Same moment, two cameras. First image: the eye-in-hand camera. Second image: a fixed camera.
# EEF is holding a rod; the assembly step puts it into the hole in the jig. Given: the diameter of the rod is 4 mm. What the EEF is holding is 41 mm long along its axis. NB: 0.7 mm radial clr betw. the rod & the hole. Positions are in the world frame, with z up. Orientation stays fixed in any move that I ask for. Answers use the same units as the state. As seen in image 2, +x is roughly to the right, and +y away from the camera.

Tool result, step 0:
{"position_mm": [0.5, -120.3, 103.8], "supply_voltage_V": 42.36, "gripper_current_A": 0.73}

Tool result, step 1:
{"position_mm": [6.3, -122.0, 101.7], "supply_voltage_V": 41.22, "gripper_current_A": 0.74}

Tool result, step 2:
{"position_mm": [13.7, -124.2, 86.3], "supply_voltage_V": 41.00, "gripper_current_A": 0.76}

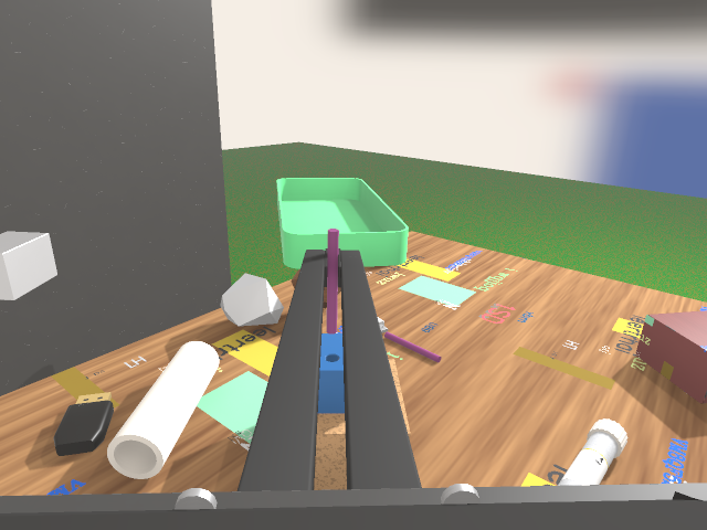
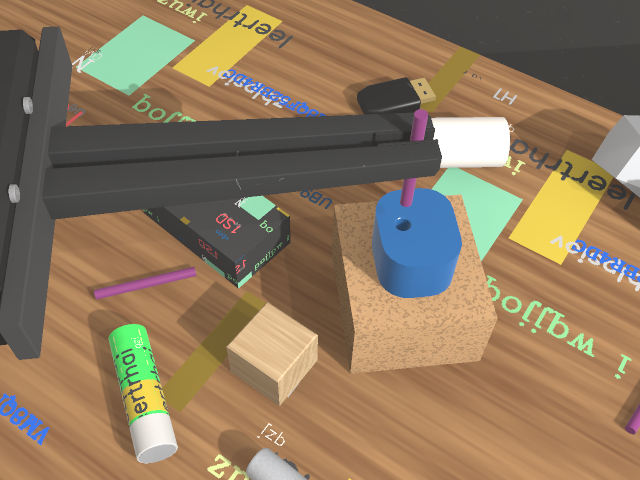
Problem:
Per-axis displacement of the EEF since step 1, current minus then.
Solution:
[7.4, -2.2, -15.4]
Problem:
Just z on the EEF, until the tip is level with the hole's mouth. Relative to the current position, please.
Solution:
[0.0, 0.0, -11.8]
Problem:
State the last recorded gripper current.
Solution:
0.76 A
